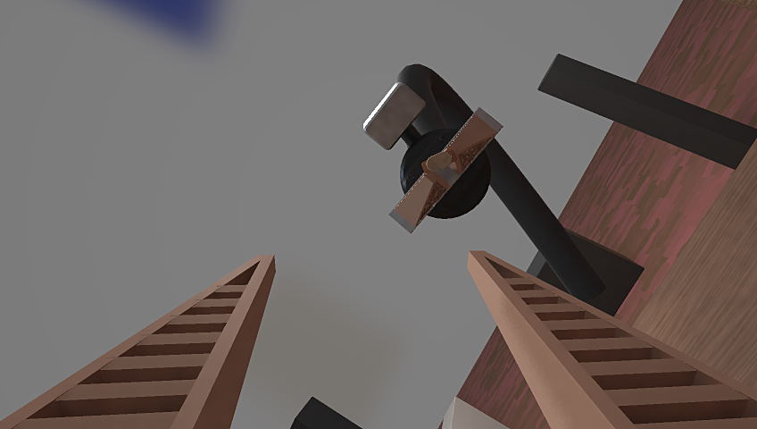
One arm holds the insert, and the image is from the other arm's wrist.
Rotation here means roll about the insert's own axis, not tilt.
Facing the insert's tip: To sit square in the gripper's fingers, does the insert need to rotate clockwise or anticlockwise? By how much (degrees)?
26.9° anticlockwise
